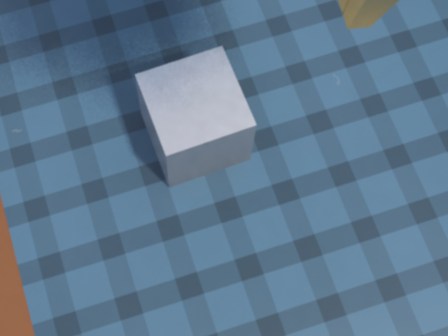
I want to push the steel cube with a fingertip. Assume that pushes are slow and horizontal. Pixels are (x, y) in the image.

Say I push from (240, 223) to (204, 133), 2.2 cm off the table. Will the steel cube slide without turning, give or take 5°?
Yes.
